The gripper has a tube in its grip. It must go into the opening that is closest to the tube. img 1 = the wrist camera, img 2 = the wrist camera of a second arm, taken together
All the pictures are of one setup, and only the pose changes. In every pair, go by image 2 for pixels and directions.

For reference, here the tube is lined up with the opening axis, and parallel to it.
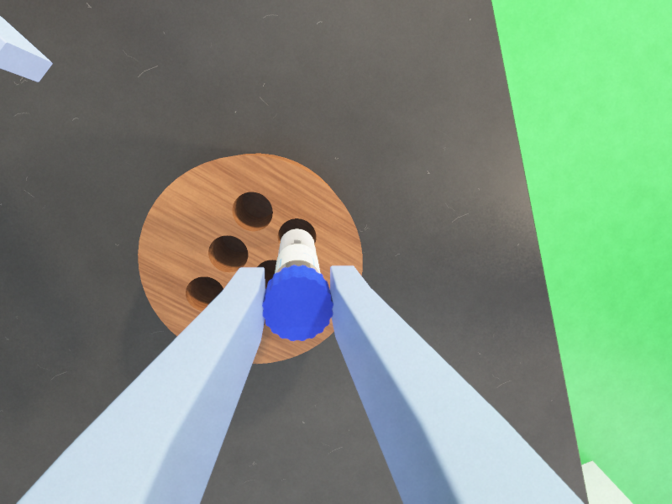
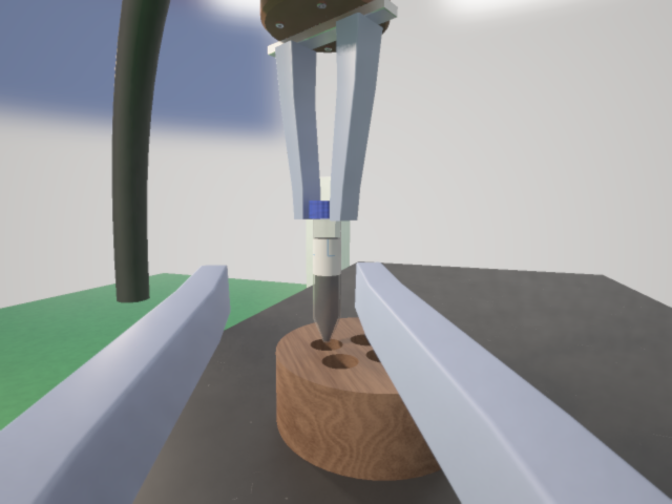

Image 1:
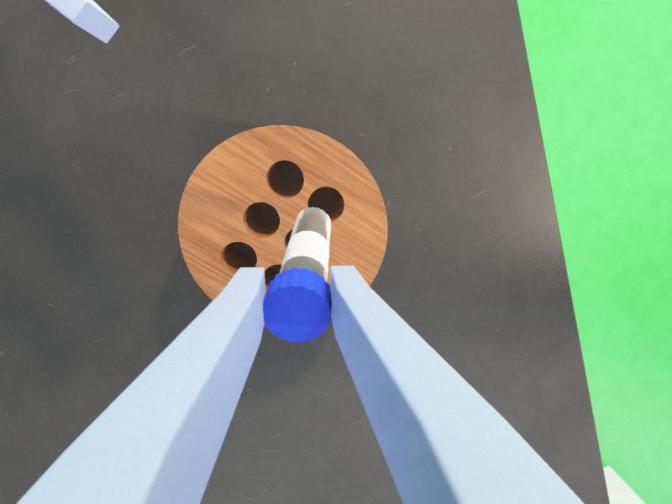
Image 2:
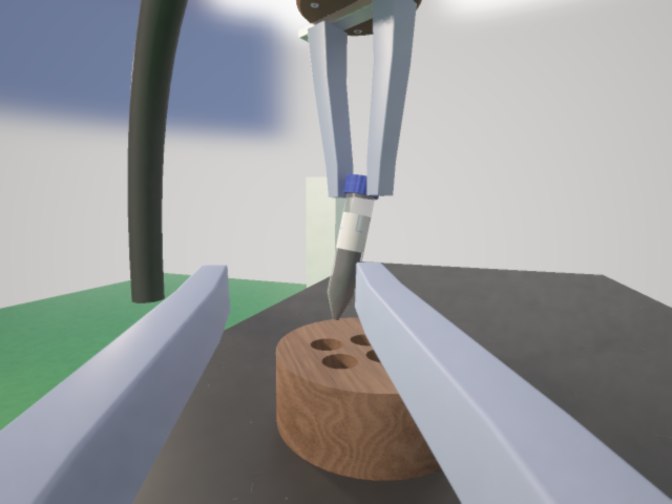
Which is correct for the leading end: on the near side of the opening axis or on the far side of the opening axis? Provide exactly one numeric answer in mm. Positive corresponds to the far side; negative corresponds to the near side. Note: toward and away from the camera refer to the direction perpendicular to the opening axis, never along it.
-3.5
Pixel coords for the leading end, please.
(336, 319)
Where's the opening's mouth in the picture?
(326, 344)

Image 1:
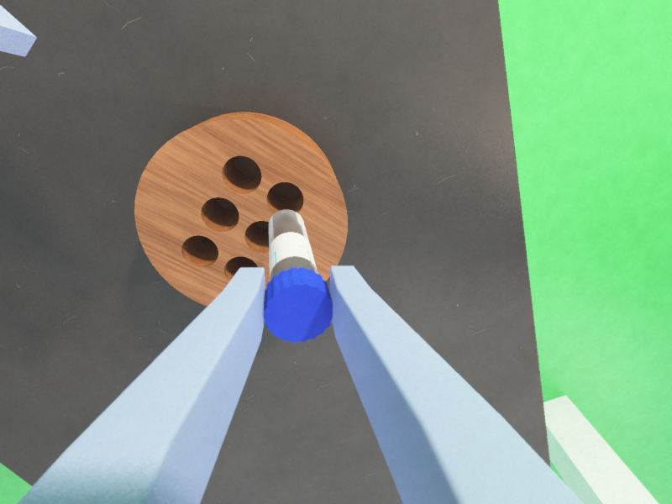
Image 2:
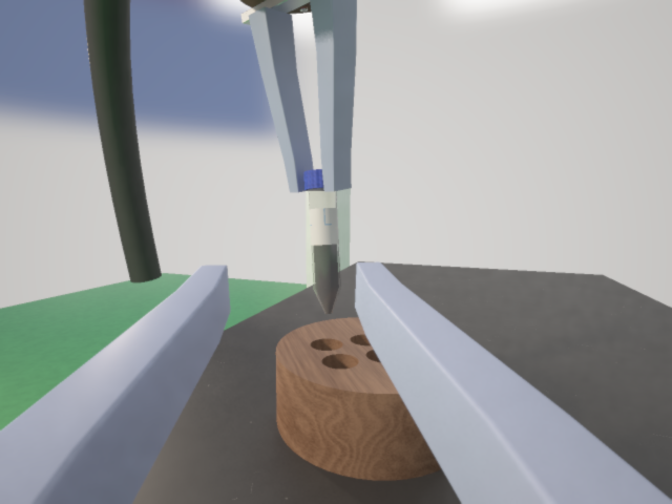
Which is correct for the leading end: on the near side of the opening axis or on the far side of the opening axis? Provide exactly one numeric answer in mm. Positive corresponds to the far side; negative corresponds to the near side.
+1.7
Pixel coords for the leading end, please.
(328, 313)
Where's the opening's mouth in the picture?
(326, 344)

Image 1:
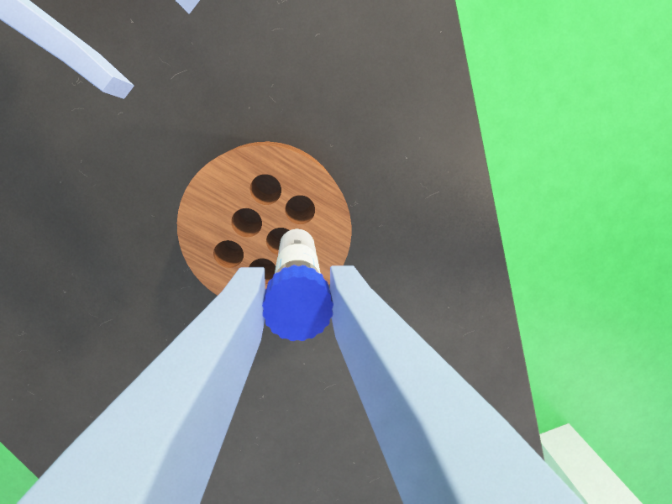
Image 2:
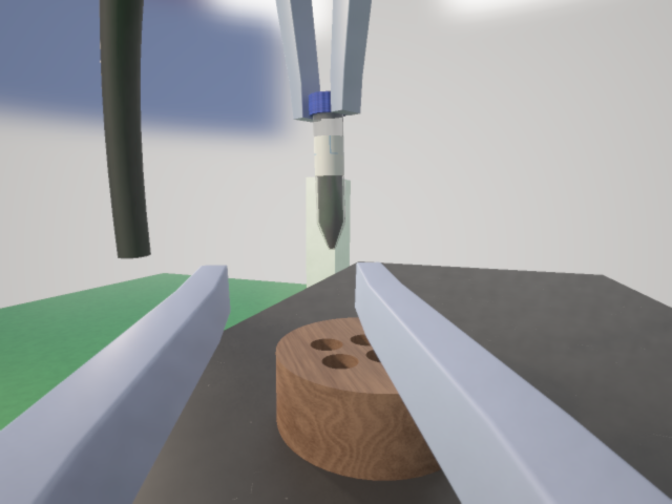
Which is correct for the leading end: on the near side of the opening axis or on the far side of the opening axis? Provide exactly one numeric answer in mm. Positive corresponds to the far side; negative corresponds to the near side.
-1.5
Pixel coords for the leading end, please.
(331, 248)
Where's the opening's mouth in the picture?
(326, 344)

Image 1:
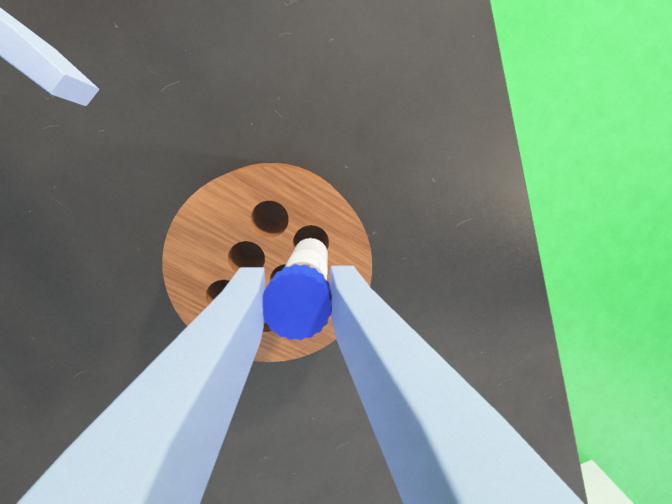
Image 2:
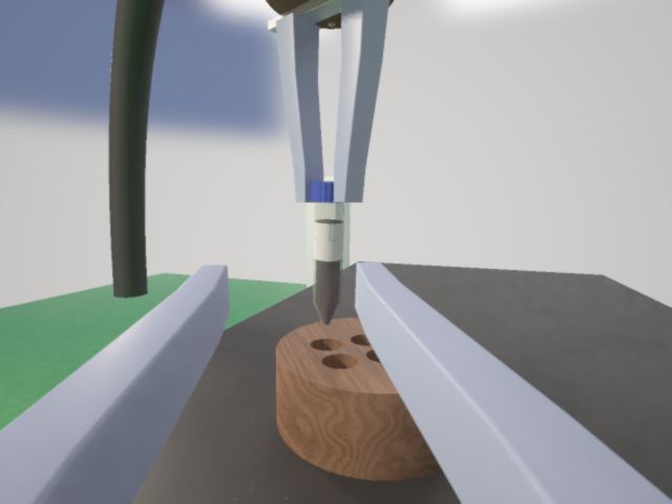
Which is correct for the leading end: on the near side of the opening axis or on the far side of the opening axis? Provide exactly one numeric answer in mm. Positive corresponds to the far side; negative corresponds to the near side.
+0.1
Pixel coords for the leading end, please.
(326, 324)
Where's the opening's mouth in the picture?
(326, 344)
